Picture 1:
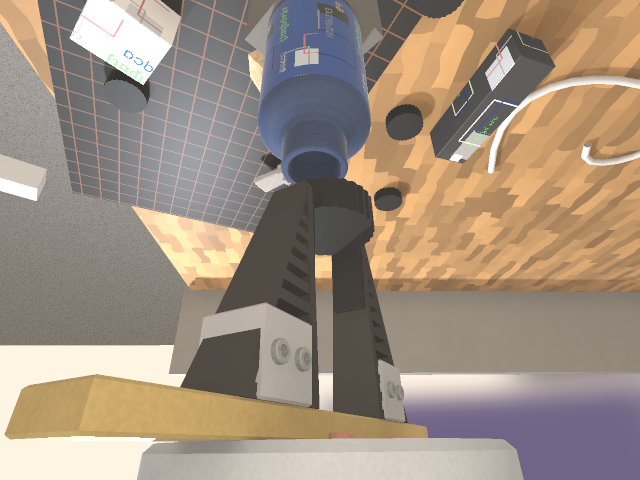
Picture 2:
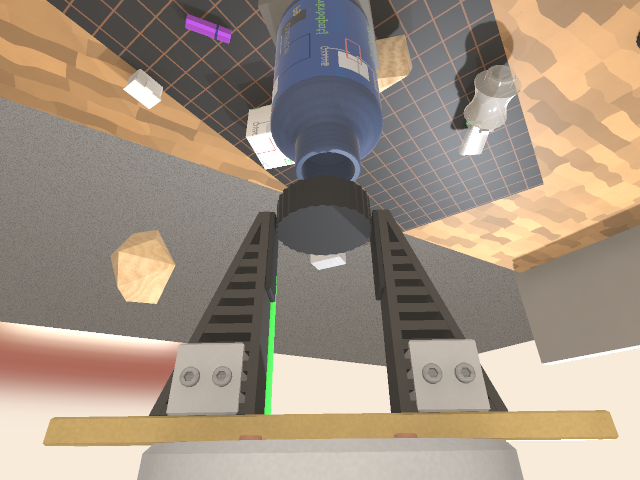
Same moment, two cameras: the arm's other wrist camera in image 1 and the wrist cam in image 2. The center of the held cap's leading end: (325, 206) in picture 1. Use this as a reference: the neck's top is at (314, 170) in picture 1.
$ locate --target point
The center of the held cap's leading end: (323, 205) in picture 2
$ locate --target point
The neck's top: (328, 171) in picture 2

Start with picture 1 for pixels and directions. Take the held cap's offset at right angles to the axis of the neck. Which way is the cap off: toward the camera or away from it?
Toward the camera, 4.5 mm.
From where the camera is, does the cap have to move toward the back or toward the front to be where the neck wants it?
back
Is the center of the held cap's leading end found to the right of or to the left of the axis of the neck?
right
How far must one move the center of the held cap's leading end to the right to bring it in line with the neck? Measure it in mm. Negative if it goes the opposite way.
-3.8
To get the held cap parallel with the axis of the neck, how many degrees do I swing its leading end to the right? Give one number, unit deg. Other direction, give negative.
0
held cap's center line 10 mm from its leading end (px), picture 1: (326, 231)
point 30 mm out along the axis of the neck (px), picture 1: (315, 237)
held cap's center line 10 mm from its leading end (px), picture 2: (324, 230)
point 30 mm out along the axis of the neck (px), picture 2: (330, 238)
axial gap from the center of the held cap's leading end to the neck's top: 20.0 mm
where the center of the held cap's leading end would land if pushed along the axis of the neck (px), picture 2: (322, 161)
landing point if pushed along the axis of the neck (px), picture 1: (324, 162)
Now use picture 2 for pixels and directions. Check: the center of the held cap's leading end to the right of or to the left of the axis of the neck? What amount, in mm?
2.0 mm left
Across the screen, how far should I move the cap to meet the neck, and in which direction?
2.0 mm to the right
